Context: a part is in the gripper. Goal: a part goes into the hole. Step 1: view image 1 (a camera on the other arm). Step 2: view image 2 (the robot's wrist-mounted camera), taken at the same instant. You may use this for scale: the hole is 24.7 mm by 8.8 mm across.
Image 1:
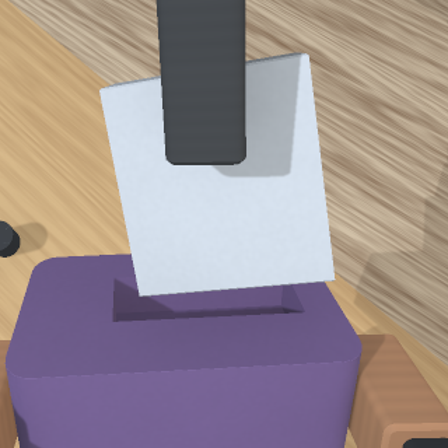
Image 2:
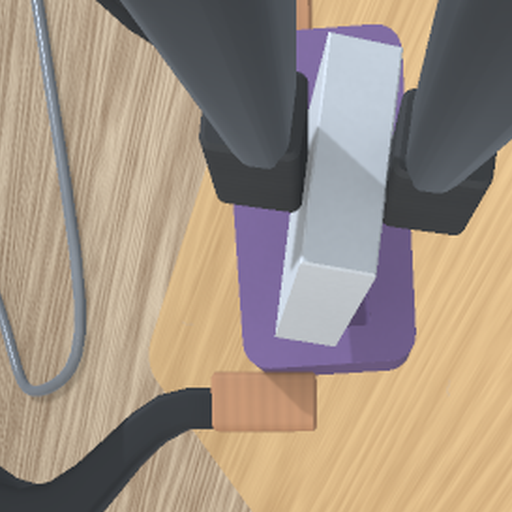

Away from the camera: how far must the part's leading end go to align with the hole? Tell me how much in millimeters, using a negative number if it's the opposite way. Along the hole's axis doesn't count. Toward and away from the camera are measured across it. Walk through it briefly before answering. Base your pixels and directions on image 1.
Image 1: leading end at (233, 275), hole at (204, 294)
Image 2: leading end at (316, 250), hole at (331, 229)
Let g be the gap along the axis, d the offset away from image 1's camera, and s the offset to the right in image 1
s ≈ 3.7 mm
In image 1 it looks 2.6 mm out along the axis: 0.78 g + 0.63 d - 0.02 s = 2.6
In image 2 it looks -2.2 mm across the axis (right is positive): 0.95 d - 0.3 s = -2.2
Solving: g = 4.4 mm, d = -1.1 mm
Answer: +1.1
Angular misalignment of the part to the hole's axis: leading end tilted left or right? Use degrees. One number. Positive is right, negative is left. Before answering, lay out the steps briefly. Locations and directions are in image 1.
Leading end at (233, 275)
10 mm back along its center line: (221, 201)
If it were straight, that would be at (236, 206)
The difference has a component of 14.9 px left
At about 8.23 px/mm, that's 14.9 / 8.23 = 1.8 mm
Its tail end leans asin(1.8 / 10) = 10° that way, so its leading end points right
Answer: +10
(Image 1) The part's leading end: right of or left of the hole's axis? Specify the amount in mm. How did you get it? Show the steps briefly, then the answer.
Leading end at (233, 275), hole at (204, 294)
Gap along the axis ≈ 4.4 mm
Pushed straight in, it lands at (232, 302)
Its miss has a component of 27.9 px right
Scale that way ≈ 7.56 px/mm
Offset = 27.9 / 7.56 = 3.7 mm
Answer: Right, 3.7 mm
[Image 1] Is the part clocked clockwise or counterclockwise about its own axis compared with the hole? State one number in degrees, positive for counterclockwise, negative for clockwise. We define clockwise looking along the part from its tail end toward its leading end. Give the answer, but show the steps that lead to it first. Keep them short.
Across its leading end, its midline runs from (145, 282) to (328, 266)
Matched to the hole, that would run from (143, 291) to (323, 259)
So it's rolled about 11° clockwise
Answer: -11
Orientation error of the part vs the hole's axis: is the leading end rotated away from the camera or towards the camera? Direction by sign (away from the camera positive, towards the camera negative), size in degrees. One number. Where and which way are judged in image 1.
-9
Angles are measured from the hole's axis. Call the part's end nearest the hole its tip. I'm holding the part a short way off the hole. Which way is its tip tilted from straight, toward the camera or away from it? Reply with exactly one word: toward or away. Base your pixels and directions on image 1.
toward
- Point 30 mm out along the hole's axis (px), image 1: (209, 77)
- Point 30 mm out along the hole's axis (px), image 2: (320, 161)
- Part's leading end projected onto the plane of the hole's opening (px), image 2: (317, 257)
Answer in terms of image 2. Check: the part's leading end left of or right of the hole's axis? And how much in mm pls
Left, 1.7 mm
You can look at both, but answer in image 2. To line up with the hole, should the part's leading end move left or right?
Right
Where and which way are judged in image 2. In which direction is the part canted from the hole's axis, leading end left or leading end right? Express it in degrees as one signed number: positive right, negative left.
-11
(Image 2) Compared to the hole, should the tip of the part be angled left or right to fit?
Right.
